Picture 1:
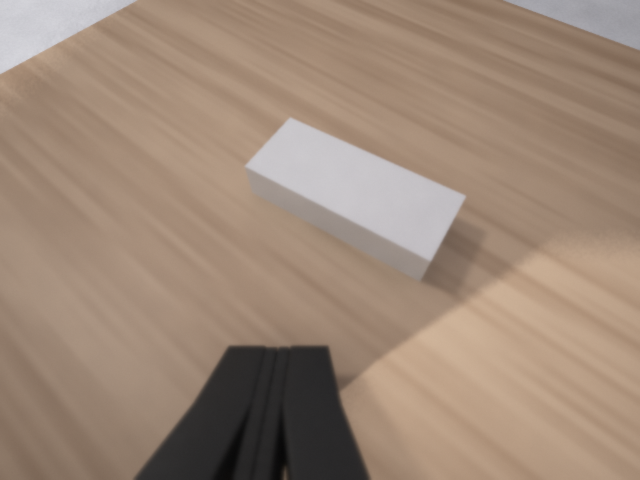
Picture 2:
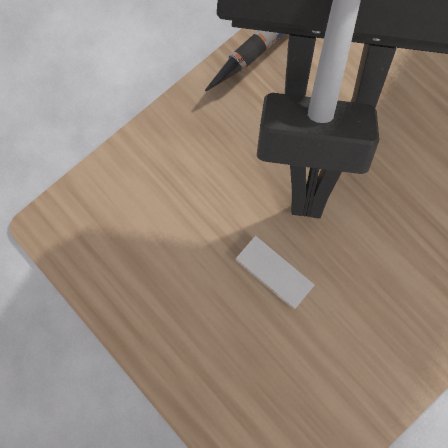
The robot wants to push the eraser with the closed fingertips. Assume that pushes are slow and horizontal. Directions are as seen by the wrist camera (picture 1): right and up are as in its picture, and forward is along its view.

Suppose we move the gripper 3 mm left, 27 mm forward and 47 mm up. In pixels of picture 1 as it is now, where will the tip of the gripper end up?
(280, 172)

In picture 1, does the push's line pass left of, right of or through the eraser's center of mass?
Left of it

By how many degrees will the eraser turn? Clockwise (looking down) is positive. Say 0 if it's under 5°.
28
